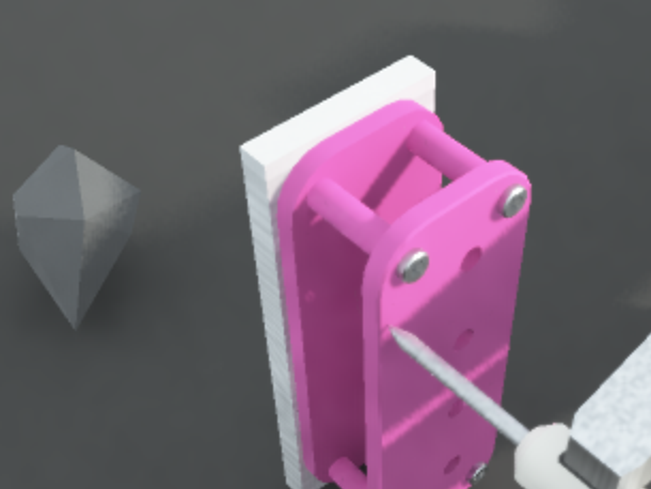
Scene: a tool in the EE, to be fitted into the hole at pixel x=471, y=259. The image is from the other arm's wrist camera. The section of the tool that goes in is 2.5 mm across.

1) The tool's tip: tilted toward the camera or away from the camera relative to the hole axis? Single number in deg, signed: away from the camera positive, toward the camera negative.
0
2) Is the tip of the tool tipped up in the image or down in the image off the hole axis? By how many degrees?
0 degrees
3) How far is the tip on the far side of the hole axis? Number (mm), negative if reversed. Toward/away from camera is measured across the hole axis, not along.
-7.5
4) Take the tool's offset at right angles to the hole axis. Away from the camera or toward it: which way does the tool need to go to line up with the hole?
away
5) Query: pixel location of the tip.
(388, 325)
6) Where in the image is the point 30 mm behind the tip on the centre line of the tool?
(548, 460)
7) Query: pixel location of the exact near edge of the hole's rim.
(465, 254)
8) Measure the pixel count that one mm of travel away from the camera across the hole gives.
3.2
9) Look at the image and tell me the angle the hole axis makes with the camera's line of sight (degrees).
62 degrees
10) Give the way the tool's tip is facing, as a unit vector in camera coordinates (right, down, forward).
[-0.67, -0.57, 0.46]
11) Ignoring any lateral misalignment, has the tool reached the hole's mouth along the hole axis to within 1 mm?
yes
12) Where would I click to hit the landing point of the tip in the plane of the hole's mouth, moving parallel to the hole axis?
(387, 325)
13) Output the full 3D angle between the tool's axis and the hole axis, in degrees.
0 degrees
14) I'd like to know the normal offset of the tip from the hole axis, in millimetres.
16.4 mm
